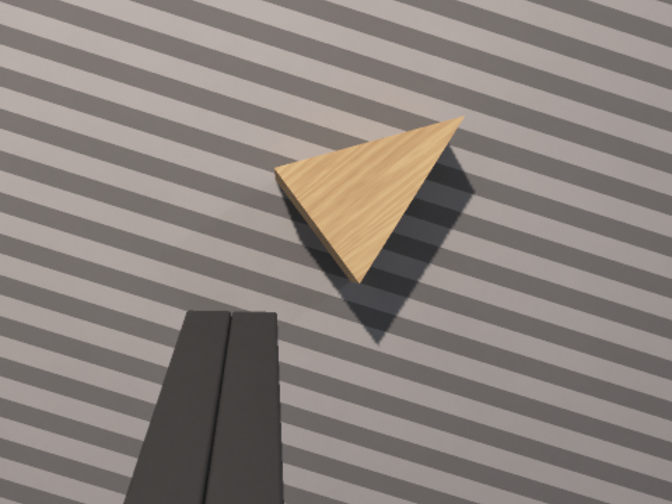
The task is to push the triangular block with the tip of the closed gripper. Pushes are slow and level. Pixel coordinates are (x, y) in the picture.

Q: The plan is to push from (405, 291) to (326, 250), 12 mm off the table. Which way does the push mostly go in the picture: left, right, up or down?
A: left

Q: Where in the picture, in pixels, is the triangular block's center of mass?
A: (361, 194)

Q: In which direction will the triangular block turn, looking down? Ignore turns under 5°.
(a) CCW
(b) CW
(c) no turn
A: b
